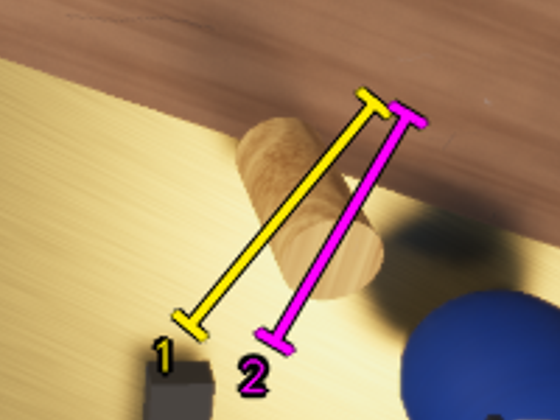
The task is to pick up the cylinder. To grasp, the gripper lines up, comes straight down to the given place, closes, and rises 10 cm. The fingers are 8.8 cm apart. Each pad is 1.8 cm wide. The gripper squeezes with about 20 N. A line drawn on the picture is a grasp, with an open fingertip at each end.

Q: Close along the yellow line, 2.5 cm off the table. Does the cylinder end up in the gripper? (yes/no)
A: yes
